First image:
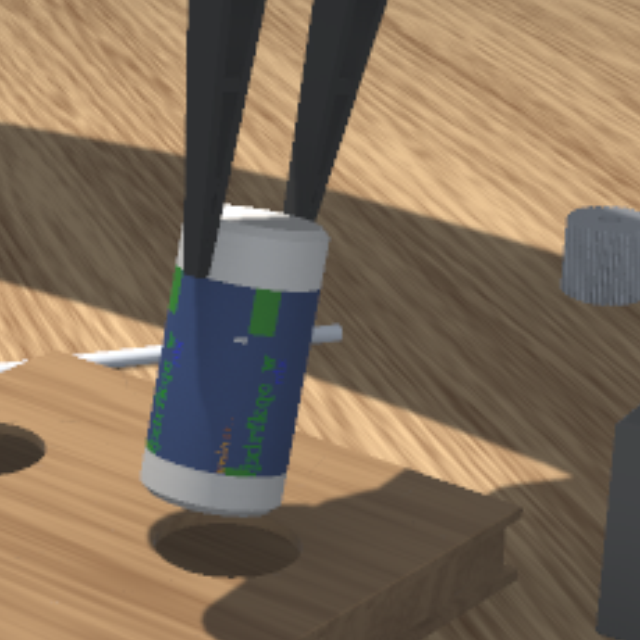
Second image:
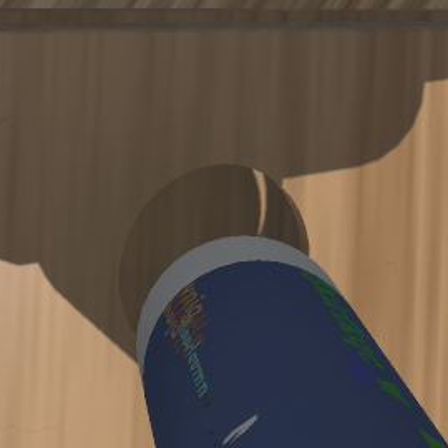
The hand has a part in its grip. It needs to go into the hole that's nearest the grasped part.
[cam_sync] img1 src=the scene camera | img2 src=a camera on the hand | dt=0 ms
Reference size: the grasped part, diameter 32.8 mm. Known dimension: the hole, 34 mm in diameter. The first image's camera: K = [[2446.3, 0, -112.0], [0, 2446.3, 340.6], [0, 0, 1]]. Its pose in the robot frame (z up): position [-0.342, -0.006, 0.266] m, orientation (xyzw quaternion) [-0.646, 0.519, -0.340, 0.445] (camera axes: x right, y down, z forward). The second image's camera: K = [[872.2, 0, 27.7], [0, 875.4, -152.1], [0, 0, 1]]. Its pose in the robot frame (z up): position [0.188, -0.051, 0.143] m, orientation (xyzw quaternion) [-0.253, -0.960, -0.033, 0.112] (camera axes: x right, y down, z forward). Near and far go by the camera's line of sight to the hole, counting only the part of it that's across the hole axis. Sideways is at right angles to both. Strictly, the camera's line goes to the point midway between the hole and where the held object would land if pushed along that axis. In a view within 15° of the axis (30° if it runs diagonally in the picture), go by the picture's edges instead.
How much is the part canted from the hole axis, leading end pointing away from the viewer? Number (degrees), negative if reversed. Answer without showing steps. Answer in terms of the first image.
-11
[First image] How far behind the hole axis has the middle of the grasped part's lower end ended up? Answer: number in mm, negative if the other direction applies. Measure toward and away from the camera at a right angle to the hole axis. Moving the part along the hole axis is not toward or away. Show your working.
The first image: leading end at (209, 497), hole at (227, 544)
The second image: leading end at (241, 337), hole at (217, 267)
Let g be the gap along the axis, d the offset away from the first image's camera, and s the offset to the right in the first image
s ≈ -4.5 mm
In the first image it looks 10.5 mm out along the axis: 0.89 g + 0.45 d = 10.5
In the second image it looks -4.4 mm across the axis (right is positive): -0.99 d + 0.13 s = -4.4
Solving: g = 9.8 mm, d = 3.9 mm
Answer: 3.9
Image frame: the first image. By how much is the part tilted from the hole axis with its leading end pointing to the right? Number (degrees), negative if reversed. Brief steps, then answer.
Leading end at (209, 497)
50 mm back along its center line: (246, 286)
If it were straight, that would be at (214, 294)
The difference has a component of 31.1 px to the right
At about 4.49 px/mm, that's 31.1 / 4.49 = 6.9 mm
Its back end leans asin(6.9 / 50) = 8° that way, so its leading end points to the left
Answer: -8
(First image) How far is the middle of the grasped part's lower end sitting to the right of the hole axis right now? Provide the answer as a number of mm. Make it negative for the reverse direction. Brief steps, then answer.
Leading end at (209, 497), hole at (227, 544)
Gap along the axis ≈ 9.8 mm
Pushed straight in, it lands at (208, 535)
Its miss has a component of 19.6 px to the left
Scale that way ≈ 4.36 px/mm
Offset = 19.6 / 4.36 = 4.5 mm
Answer: -4.5
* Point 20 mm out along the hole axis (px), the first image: (229, 465)
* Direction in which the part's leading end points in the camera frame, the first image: [-0.14, 0.97, 0.21]
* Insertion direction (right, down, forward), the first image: [0.02, 0.93, 0.37]
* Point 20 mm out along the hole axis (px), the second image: (279, 334)
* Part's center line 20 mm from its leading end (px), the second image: (279, 423)
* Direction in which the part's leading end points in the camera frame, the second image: [0.00, 0.00, 1.00]
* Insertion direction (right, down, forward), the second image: [-0.23, -0.01, 0.97]
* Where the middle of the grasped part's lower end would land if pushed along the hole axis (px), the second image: (213, 304)
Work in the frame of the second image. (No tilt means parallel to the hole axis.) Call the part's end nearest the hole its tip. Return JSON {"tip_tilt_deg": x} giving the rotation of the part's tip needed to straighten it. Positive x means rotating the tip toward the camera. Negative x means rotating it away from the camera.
{"tip_tilt_deg": 9}
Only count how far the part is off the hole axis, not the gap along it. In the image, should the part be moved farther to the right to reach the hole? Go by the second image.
Yes
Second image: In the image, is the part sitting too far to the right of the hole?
No
